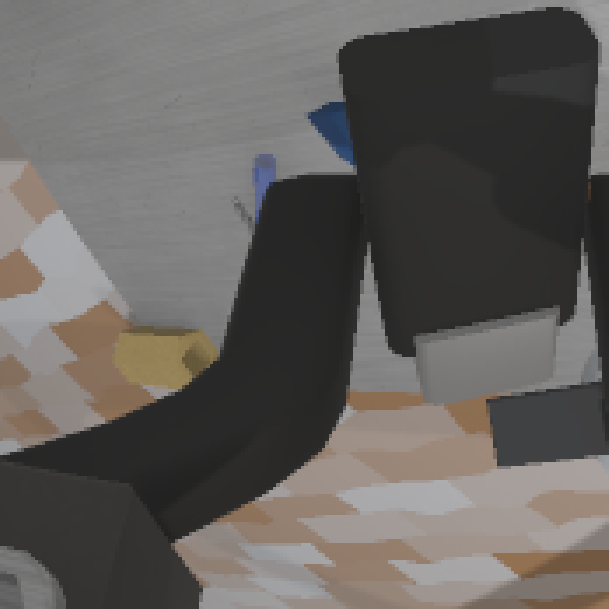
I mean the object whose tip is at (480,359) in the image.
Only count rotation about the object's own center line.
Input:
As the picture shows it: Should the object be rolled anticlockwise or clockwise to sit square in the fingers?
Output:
clockwise
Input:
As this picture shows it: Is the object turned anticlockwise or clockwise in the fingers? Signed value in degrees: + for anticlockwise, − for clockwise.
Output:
14
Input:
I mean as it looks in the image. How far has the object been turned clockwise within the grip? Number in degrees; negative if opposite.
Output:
-14
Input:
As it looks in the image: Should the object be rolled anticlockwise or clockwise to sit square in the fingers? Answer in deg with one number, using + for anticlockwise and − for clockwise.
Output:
-14
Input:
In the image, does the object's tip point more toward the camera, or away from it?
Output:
away
